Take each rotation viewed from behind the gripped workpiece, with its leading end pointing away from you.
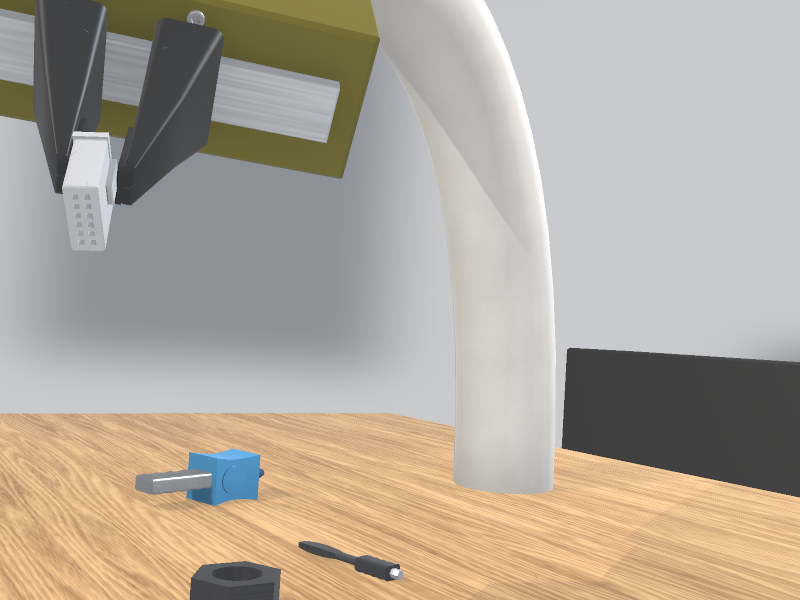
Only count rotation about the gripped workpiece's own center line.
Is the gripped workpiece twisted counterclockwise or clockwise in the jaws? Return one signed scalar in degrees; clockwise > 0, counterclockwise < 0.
9
